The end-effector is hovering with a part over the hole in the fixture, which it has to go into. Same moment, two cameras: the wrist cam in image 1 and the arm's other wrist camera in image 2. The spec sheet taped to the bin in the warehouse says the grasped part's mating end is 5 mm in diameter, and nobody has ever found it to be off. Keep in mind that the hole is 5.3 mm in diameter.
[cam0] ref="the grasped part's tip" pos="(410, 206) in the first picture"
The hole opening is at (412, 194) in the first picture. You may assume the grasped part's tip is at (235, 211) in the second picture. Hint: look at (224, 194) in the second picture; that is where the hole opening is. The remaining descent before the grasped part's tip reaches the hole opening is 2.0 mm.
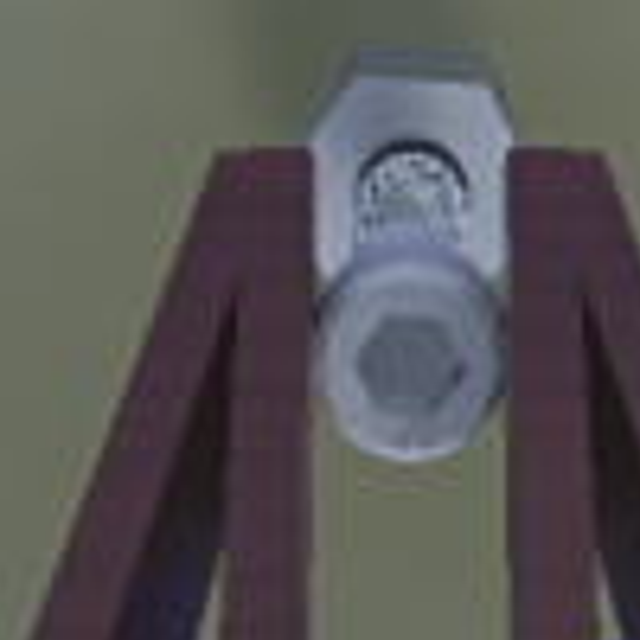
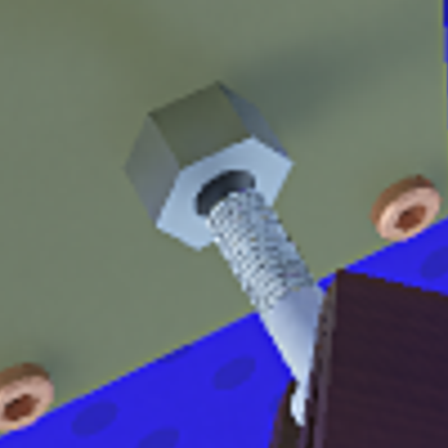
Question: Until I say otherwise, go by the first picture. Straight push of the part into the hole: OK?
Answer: Yes. It's lined up and straight, so slide it straight in.
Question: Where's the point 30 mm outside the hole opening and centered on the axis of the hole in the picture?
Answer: (412, 418)
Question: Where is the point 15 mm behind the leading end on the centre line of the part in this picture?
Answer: (409, 312)
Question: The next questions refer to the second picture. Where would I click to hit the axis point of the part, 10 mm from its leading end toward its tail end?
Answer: (292, 306)
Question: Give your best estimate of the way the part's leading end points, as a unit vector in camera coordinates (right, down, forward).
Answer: [-0.47, -0.56, 0.68]
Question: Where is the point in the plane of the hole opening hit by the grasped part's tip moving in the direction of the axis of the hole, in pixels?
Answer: (224, 193)
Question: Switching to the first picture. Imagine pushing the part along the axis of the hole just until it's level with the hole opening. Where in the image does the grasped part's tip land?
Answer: (410, 194)
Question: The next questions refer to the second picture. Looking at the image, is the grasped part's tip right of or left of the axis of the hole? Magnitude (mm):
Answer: 0 mm
